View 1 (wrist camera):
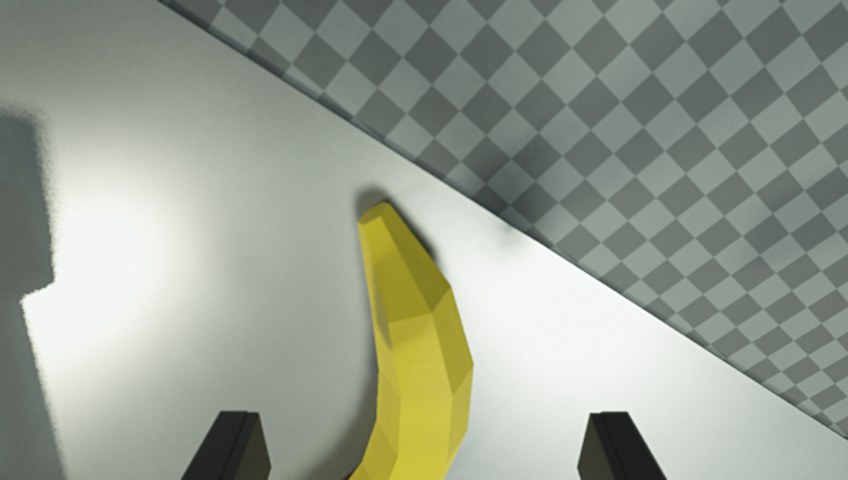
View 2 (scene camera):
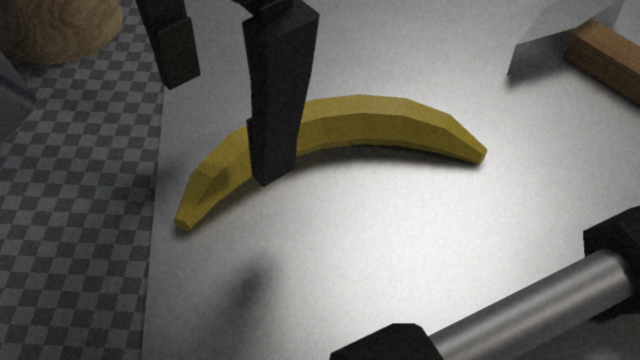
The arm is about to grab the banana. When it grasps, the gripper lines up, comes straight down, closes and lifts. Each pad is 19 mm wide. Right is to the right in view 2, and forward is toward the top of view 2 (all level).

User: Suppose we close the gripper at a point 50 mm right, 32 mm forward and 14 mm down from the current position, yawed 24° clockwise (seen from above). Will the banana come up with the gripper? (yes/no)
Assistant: no
